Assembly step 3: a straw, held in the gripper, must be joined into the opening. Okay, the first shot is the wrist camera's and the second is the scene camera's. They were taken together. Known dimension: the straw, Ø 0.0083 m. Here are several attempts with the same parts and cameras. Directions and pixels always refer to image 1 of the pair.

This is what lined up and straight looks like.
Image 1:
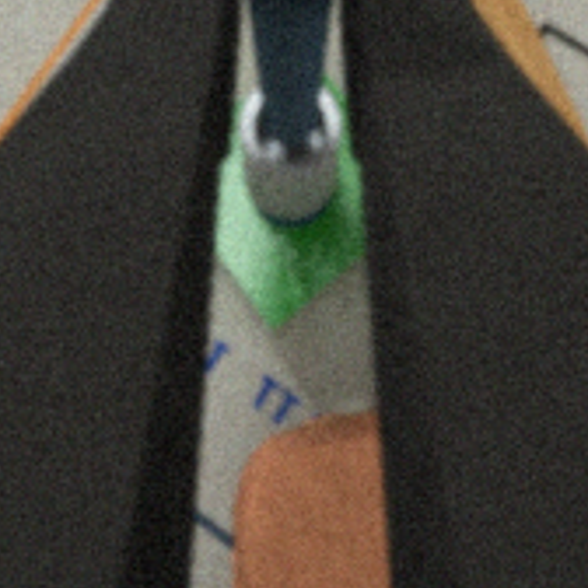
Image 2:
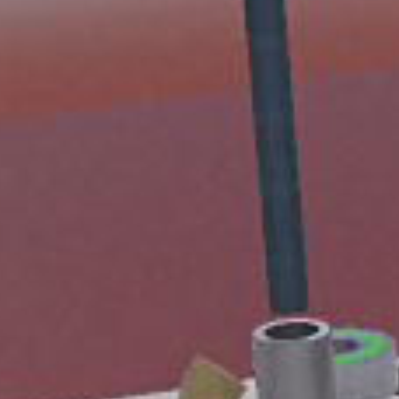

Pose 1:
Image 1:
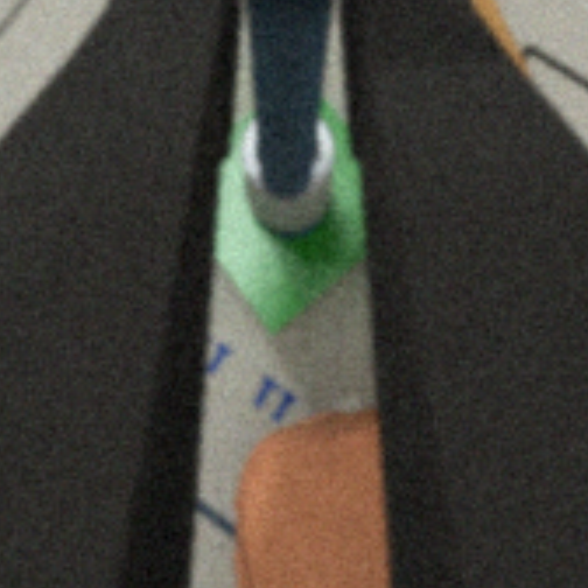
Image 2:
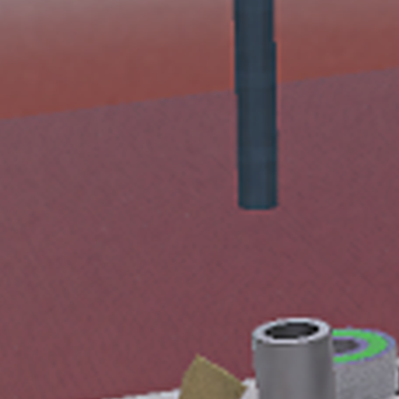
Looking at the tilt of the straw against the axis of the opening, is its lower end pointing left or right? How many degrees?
0 deg
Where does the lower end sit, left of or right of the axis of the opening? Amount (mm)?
Left, 0.2 mm
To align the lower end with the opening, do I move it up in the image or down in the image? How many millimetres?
Up, 6.3 mm
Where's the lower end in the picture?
(286, 171)
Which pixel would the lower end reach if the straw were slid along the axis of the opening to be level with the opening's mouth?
(286, 188)

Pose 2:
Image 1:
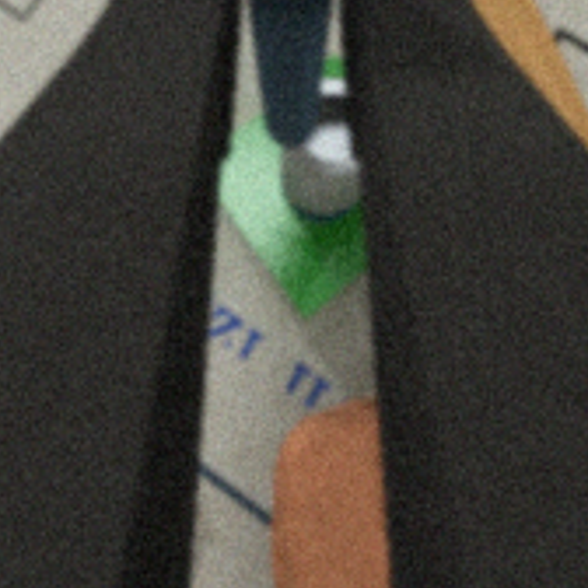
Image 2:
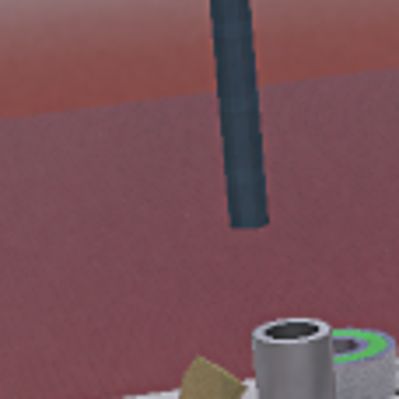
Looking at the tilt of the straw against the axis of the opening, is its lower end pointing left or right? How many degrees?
0 deg
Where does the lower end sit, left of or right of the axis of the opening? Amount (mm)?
Left, 7.5 mm
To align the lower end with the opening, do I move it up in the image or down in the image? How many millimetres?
Up, 2.2 mm
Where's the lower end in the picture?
(290, 121)
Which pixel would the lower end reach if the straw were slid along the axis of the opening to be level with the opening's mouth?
(290, 139)
